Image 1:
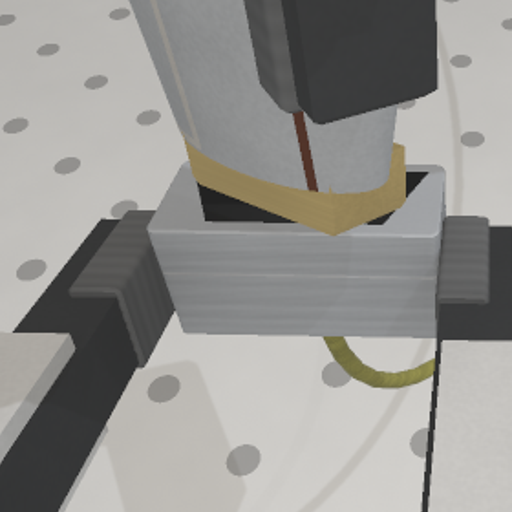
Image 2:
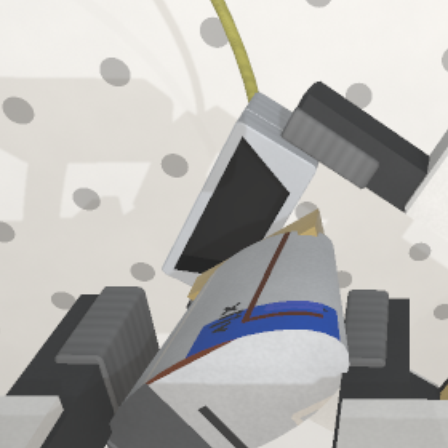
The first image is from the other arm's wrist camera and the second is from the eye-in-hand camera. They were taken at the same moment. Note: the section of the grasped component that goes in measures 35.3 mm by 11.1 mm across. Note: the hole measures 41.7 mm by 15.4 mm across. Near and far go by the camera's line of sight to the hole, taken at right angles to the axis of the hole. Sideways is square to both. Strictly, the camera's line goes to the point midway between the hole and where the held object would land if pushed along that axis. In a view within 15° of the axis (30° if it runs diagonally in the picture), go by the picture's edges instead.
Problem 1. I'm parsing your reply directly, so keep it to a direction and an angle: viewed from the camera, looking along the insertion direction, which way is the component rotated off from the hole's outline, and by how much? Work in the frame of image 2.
clockwise 27°
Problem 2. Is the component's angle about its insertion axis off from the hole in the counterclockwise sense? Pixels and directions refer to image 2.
No.
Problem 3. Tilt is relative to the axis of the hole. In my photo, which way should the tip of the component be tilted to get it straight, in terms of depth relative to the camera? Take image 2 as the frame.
Toward the camera
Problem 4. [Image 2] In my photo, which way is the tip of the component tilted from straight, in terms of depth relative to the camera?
Away from the camera
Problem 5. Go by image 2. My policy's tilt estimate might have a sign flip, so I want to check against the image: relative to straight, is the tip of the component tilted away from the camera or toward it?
The tip is tilted away from the camera.
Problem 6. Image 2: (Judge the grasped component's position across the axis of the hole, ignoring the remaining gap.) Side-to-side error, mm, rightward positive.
11.1 mm
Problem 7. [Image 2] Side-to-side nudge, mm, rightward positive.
-11.1 mm
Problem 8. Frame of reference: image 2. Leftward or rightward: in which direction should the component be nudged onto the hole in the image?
Leftward
